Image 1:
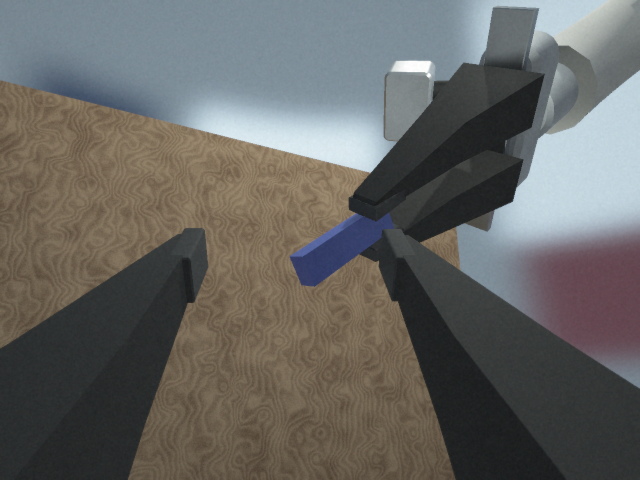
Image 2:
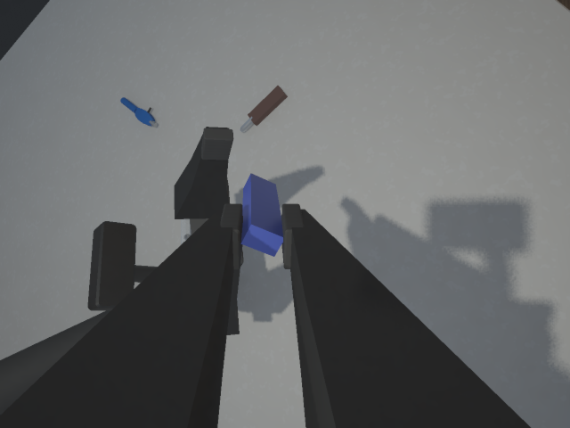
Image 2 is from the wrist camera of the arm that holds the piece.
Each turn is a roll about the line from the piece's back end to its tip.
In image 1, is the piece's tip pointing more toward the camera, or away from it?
toward
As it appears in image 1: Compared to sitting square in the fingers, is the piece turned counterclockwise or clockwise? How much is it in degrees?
26° counterclockwise
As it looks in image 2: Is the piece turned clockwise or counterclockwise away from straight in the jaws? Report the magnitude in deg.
26° clockwise
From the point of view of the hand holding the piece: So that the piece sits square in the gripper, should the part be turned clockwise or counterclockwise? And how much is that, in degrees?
26° counterclockwise
